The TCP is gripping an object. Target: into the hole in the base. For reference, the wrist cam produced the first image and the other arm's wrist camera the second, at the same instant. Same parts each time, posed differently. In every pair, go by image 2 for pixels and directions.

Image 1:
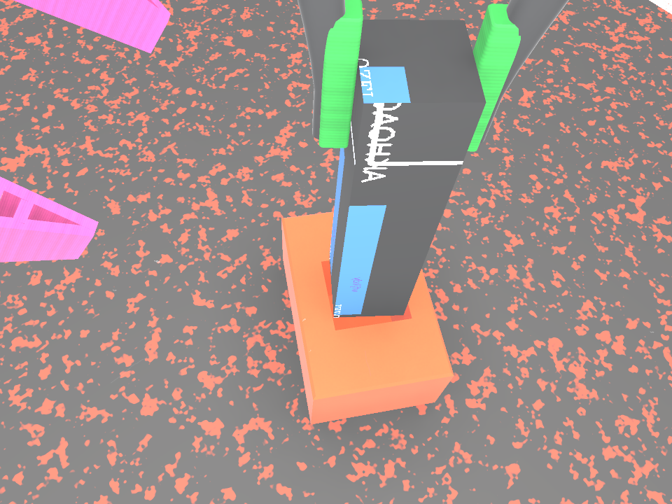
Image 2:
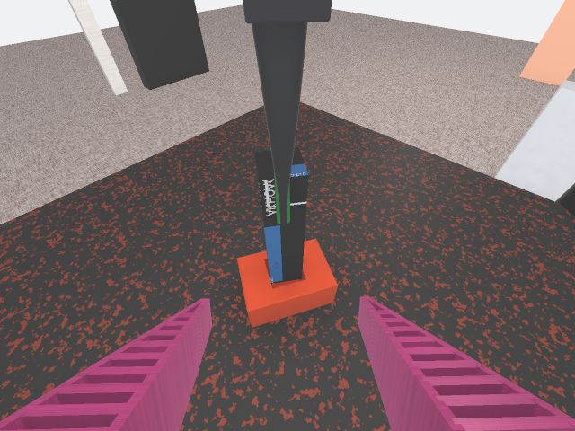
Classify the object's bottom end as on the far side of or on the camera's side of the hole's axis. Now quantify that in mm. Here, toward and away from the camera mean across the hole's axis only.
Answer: 0 mm
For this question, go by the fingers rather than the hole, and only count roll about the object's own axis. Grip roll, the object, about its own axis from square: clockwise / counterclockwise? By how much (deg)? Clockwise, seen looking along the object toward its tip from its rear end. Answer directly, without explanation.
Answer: Counterclockwise, 3°
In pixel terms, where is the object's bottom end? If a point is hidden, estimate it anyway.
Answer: (284, 267)
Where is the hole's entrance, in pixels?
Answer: (284, 269)
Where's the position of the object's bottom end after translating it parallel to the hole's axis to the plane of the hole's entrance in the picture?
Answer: (284, 269)
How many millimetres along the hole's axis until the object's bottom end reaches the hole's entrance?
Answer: 3 mm

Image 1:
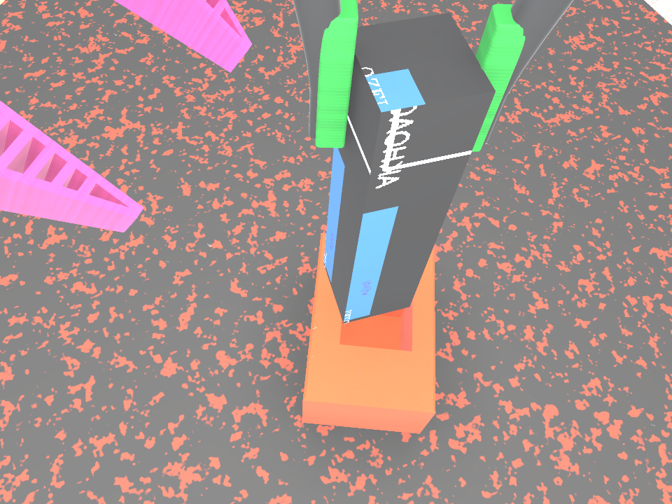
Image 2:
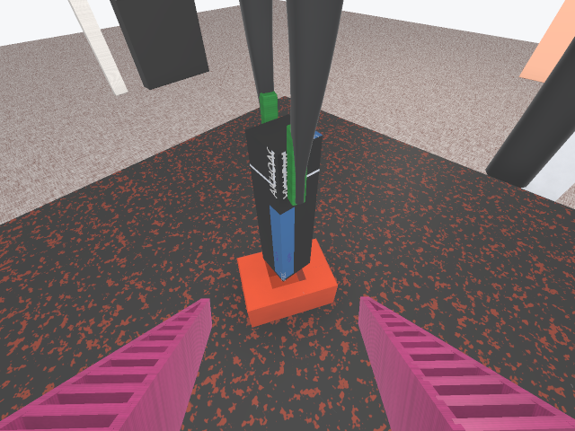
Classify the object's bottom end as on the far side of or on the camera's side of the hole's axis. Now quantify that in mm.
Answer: Camera's side, 7 mm
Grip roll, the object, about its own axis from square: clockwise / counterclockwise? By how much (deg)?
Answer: Counterclockwise, 16°
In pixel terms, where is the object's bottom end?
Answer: (286, 260)
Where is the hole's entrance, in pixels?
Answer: (284, 269)
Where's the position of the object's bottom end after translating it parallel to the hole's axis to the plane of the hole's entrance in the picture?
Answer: (286, 276)
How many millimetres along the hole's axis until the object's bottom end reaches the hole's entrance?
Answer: 25 mm

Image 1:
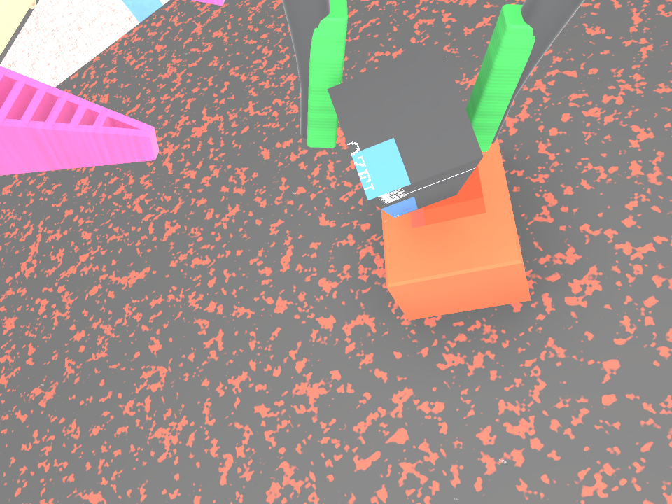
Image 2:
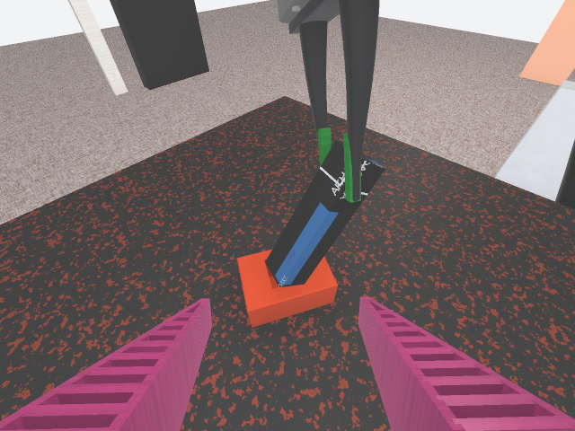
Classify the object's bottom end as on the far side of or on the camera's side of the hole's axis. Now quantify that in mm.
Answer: Camera's side, 10 mm
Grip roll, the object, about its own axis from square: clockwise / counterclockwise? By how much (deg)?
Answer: Counterclockwise, 21°
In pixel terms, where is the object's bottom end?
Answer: (284, 273)
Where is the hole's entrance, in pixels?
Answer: (284, 269)
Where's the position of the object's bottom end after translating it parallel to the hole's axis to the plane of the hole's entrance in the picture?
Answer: (284, 279)
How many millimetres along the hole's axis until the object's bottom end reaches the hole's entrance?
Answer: 11 mm

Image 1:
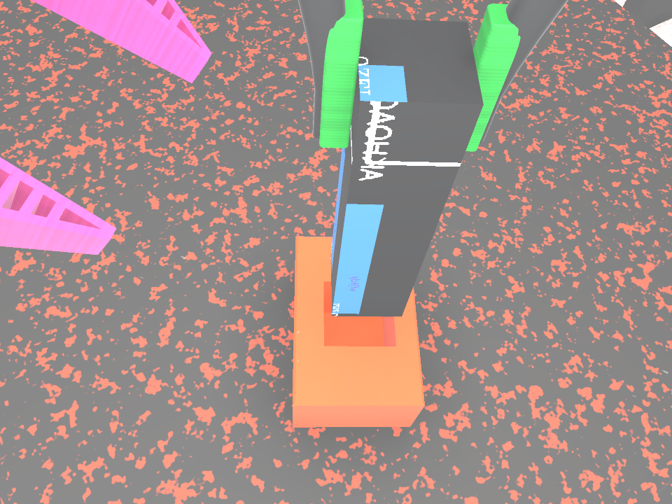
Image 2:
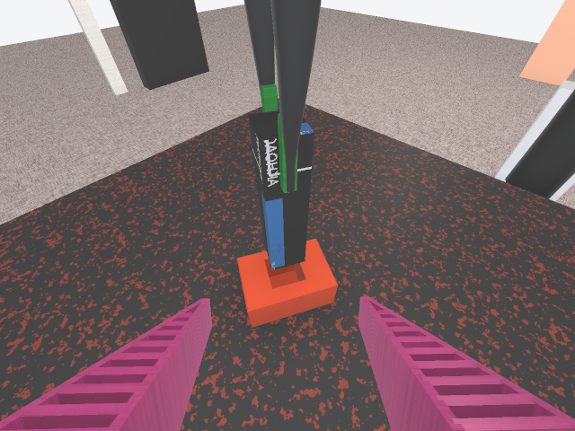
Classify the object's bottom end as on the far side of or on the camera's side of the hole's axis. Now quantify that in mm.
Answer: 0 mm
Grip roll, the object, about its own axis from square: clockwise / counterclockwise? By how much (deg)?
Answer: 0°
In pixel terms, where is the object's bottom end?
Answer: (284, 252)
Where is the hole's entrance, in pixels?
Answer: (284, 269)
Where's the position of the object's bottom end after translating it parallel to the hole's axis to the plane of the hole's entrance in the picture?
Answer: (284, 269)
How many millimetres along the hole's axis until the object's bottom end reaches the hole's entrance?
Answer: 26 mm

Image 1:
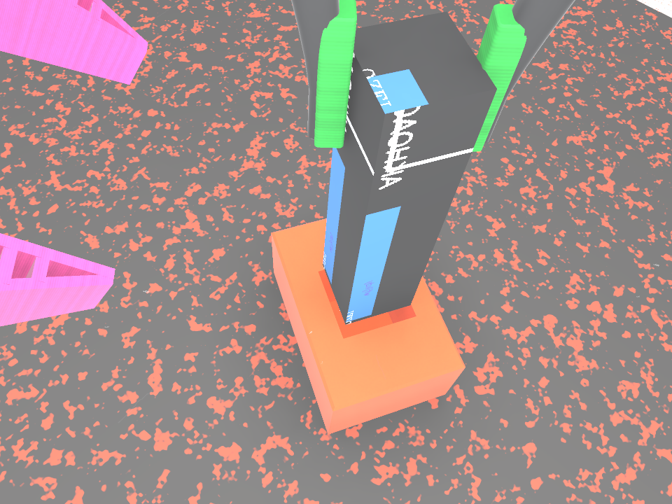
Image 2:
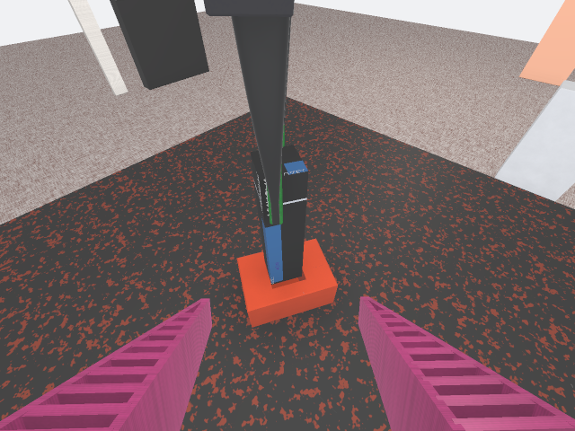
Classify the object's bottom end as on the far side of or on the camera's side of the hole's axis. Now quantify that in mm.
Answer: 0 mm
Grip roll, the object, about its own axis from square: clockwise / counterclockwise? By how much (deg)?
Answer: Counterclockwise, 18°
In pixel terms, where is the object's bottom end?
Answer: (282, 267)
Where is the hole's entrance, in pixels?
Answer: (284, 269)
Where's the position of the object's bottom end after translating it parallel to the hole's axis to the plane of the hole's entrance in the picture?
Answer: (282, 269)
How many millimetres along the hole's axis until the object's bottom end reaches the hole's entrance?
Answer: 4 mm
